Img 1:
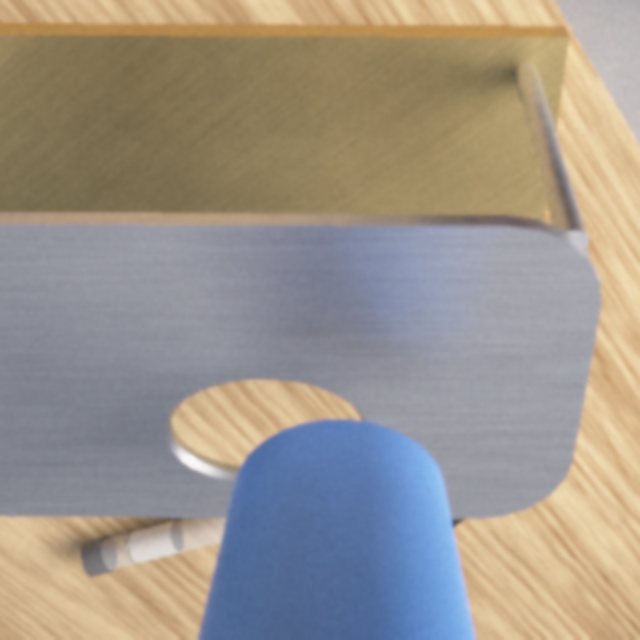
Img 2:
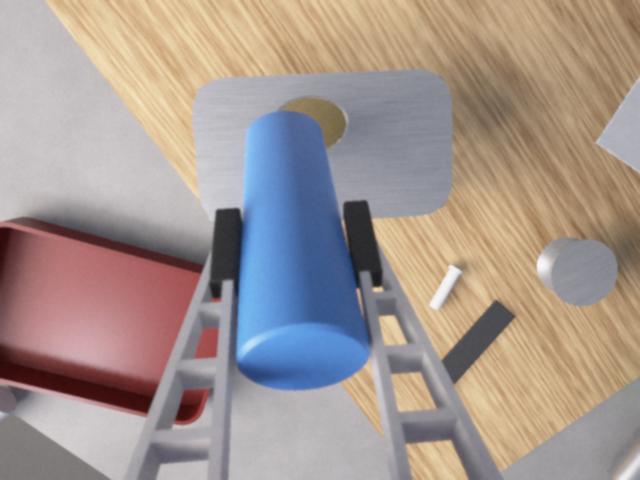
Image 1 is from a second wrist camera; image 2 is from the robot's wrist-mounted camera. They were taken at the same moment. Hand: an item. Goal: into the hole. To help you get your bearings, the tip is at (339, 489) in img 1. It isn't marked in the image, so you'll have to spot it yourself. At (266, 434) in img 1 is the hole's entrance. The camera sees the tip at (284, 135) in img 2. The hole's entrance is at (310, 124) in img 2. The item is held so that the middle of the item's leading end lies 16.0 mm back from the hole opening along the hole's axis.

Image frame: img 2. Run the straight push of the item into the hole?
No. Tilt the item's back end 27° up in the image, pivoting on its tip. Move the item 12.5 mm right and 5.7 mm up in the image. Then slide it straight in.

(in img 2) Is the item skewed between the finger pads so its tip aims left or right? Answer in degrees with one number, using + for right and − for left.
-1

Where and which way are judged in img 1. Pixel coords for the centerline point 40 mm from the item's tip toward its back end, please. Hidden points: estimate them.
(336, 623)

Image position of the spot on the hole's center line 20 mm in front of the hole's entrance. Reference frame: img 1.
(260, 529)

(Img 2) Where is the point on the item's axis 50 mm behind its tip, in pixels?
(289, 194)

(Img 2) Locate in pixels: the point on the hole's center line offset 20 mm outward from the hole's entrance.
(312, 122)

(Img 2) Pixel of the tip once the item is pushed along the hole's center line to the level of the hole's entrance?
(284, 136)

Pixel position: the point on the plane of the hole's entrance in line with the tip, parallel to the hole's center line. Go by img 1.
(339, 414)

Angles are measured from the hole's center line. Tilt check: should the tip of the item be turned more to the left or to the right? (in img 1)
left

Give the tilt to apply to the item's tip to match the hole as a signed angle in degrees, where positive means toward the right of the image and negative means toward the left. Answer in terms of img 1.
-2°

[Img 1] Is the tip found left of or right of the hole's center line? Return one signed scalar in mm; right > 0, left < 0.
12.6
